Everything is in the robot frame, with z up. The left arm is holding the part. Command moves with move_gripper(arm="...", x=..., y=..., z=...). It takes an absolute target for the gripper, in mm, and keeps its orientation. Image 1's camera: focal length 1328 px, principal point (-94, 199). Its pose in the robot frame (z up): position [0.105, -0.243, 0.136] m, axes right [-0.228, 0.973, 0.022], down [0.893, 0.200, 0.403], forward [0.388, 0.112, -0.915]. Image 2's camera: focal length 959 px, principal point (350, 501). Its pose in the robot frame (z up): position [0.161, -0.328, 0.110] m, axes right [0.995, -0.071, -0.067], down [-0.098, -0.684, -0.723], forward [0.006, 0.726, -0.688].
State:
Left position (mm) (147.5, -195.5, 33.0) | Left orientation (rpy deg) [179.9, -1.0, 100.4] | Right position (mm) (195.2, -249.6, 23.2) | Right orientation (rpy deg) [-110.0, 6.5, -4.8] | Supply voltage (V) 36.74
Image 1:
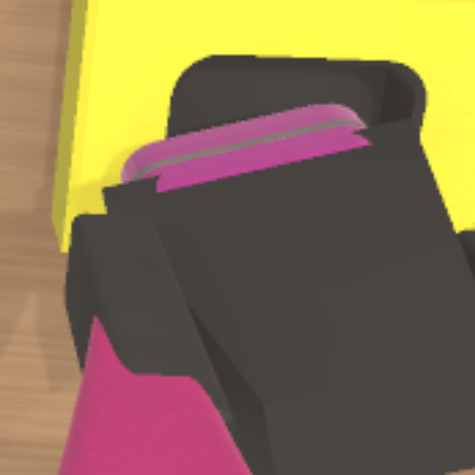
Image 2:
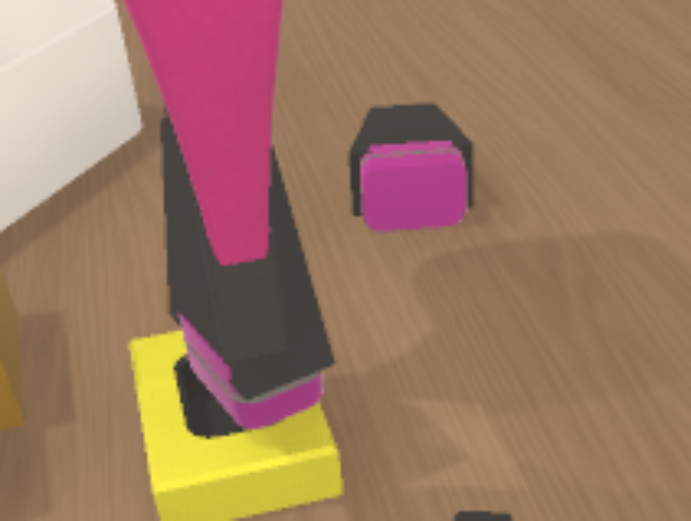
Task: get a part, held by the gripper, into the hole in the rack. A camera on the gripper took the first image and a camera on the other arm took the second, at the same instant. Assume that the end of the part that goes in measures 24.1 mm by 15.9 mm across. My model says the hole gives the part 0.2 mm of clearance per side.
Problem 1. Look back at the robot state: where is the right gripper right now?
(195.2, -249.6, 23.2)
